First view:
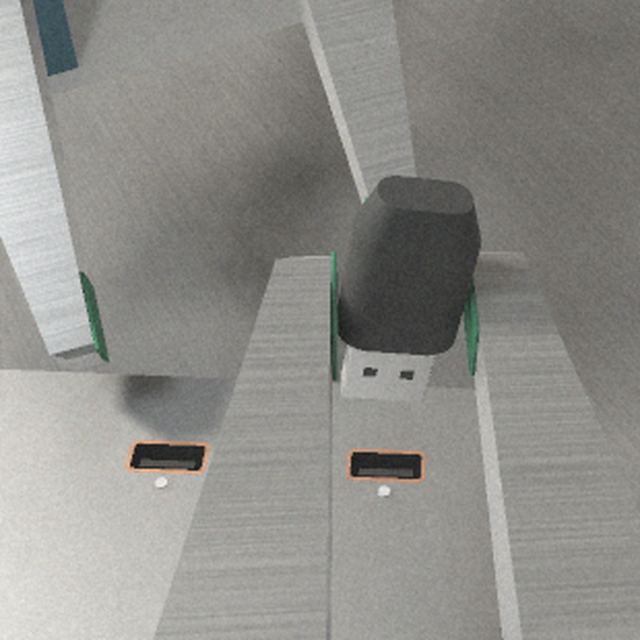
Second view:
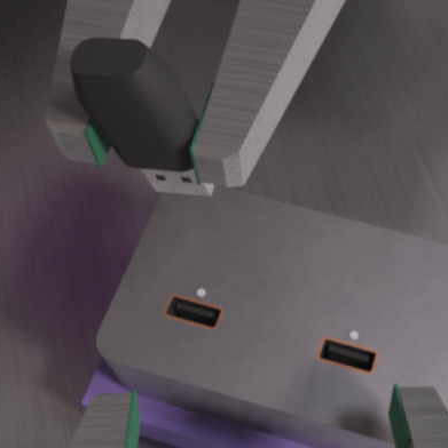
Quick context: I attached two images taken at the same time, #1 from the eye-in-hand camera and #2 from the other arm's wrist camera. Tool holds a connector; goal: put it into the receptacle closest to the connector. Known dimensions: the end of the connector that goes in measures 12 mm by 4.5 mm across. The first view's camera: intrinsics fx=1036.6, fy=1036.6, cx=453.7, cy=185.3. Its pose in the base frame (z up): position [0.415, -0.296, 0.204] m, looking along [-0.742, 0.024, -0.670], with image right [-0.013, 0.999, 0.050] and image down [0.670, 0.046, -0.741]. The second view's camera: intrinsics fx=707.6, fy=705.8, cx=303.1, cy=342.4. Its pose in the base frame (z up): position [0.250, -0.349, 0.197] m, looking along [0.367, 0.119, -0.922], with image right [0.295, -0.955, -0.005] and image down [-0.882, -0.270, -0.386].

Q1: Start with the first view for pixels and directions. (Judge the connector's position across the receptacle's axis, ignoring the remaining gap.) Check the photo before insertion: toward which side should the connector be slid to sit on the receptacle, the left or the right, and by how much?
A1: The right, 0.8 mm
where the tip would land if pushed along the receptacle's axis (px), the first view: x=381, y=521
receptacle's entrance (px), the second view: x=193, y=312
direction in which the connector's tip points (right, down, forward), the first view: [-0.19, 0.79, 0.58]
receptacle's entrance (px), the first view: x=386, y=465
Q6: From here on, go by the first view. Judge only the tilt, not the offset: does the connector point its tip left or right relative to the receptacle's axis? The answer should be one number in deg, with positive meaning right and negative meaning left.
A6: -8.6
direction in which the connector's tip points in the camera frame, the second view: [0.17, 0.33, 0.93]
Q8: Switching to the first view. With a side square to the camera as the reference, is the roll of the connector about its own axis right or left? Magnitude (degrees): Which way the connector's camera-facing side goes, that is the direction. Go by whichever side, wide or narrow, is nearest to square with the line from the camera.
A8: right, 11.7°
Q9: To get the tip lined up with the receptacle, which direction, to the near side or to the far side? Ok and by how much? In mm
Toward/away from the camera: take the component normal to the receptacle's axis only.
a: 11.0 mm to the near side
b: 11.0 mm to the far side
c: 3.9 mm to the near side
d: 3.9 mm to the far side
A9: b
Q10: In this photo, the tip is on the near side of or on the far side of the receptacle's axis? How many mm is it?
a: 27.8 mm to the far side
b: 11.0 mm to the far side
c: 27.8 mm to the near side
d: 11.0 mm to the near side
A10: d
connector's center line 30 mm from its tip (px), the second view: x=124, y=83
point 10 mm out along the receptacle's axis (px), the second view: x=187, y=293
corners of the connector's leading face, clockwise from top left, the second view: x=161, y=172, x=217, y=177, x=211, y=197, x=155, y=191
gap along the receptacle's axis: 37.2 mm
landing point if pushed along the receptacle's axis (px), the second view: x=210, y=273
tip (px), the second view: x=186, y=184
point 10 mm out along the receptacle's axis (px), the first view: x=386, y=432
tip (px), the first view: x=381, y=388
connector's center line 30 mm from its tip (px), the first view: x=417, y=231
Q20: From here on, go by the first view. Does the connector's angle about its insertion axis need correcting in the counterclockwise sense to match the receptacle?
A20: No.
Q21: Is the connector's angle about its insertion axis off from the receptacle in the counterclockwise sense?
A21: Yes.
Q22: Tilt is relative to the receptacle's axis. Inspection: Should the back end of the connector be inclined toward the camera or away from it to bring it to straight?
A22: The back end should be inclined 5.5° toward the camera.
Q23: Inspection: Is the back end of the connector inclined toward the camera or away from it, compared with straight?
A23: The back end is inclined 5.5° away from the camera.
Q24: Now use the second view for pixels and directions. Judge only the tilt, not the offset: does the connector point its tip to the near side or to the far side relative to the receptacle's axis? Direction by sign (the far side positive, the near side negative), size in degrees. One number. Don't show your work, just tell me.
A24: 0.0
